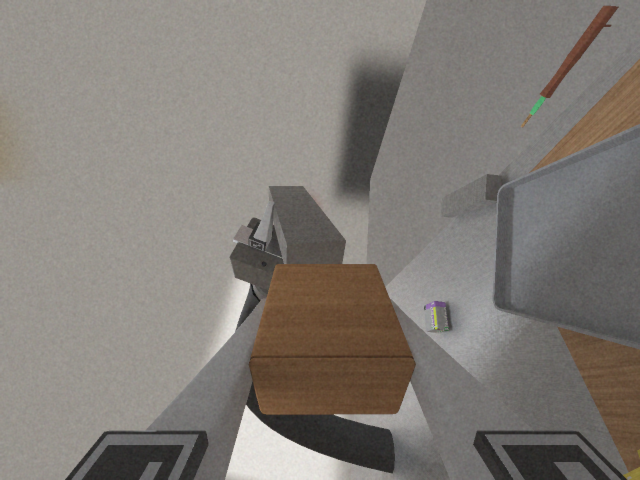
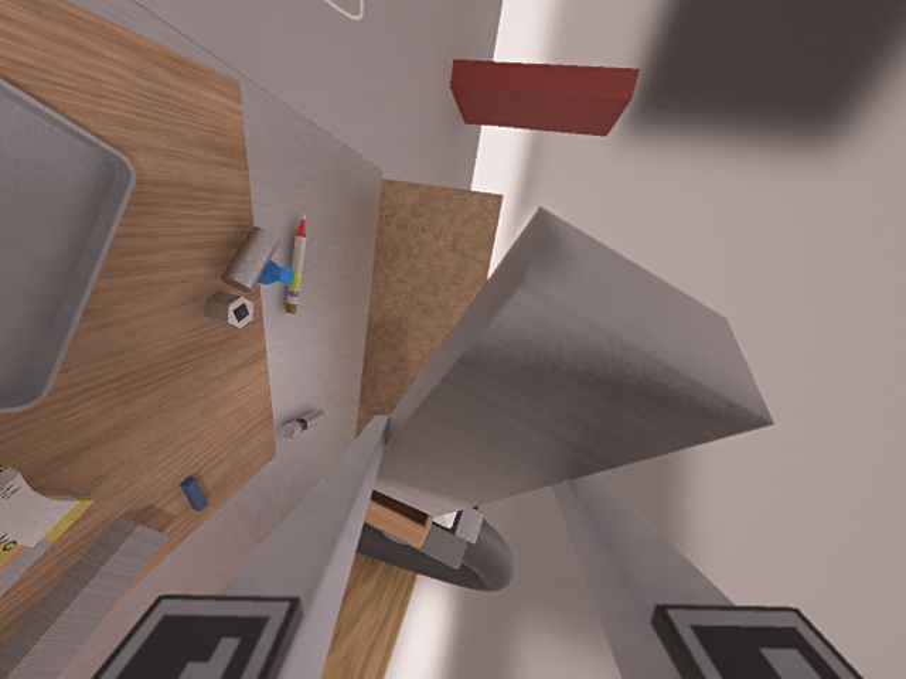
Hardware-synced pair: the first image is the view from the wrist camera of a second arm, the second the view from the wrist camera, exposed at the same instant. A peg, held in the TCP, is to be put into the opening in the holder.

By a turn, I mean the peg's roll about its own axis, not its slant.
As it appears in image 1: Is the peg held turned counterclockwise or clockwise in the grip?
counterclockwise
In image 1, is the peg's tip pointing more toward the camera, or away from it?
toward
